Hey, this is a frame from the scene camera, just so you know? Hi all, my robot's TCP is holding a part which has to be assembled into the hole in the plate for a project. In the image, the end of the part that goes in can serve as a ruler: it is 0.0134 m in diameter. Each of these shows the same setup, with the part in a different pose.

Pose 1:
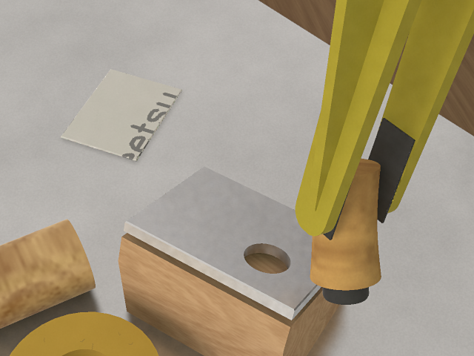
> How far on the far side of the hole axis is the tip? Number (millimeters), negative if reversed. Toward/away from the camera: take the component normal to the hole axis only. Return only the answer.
-11.0

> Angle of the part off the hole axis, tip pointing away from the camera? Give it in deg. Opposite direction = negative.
-13.9

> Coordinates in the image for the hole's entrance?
(267,258)

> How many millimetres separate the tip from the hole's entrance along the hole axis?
3.3 mm

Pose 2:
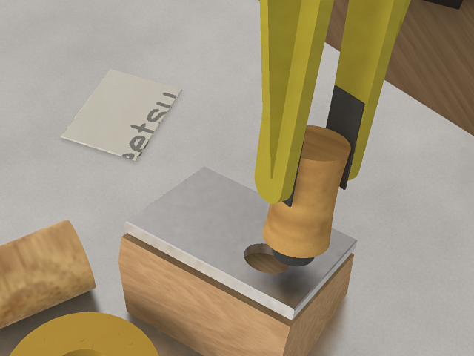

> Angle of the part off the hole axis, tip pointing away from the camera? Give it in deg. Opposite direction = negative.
0.0

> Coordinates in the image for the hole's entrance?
(267,258)

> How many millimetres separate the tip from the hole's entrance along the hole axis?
4.1 mm

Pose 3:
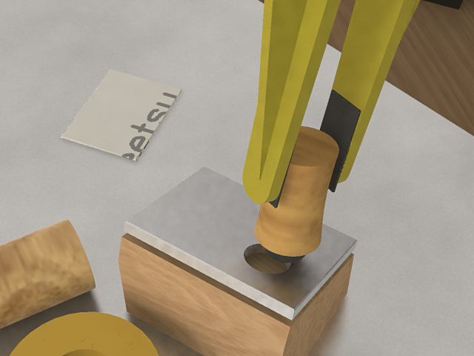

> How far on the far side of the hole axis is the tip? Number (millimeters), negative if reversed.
4.4

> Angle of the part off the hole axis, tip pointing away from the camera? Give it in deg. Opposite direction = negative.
4.8

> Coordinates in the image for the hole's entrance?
(267,258)

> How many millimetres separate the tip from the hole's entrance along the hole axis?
1.9 mm

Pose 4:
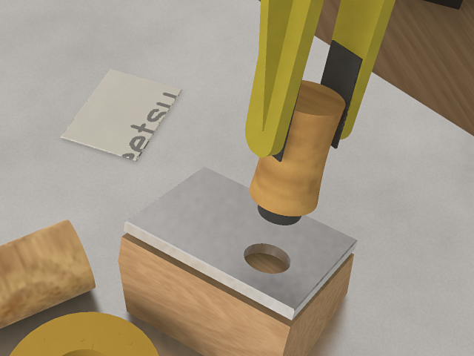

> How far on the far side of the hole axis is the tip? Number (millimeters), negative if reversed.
0.0

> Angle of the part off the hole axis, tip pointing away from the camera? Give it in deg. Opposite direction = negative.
0.0

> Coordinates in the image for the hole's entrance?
(267,258)

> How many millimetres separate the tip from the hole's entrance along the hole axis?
17.3 mm

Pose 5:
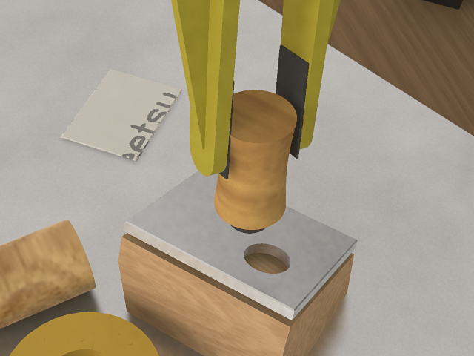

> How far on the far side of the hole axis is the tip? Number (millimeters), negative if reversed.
-8.1

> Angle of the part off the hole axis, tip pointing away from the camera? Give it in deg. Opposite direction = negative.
14.8

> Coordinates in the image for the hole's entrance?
(267,258)

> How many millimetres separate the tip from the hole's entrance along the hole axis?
18.8 mm

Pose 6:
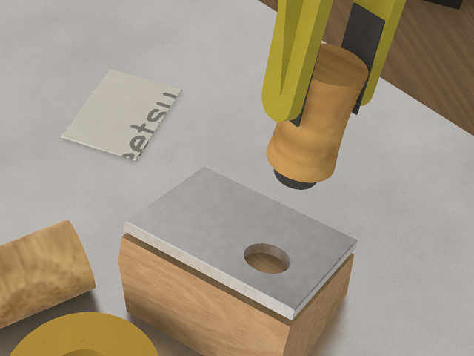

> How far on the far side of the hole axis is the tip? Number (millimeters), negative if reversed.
3.6

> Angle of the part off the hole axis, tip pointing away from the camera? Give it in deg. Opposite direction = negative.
6.8

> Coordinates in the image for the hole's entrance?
(267,258)

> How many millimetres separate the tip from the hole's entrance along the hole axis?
29.0 mm

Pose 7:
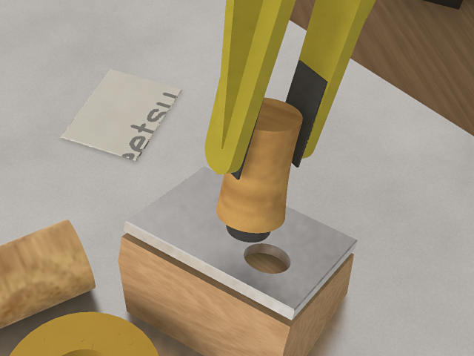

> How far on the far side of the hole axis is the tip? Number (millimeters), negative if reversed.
-3.4

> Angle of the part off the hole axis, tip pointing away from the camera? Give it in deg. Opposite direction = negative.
-0.7

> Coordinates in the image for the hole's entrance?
(267,258)

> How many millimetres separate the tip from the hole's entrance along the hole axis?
10.9 mm

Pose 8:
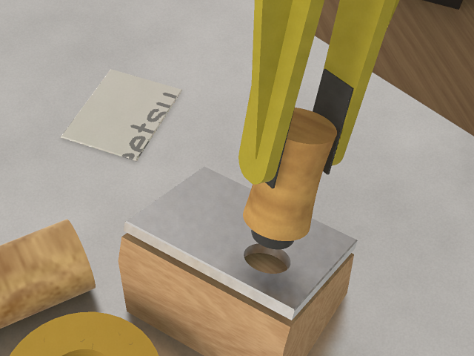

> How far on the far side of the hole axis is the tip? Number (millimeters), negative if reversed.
0.1

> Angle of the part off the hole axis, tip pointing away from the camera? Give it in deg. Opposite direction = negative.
-0.2

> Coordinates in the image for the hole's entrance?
(267,258)

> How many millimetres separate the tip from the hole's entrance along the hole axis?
8.3 mm
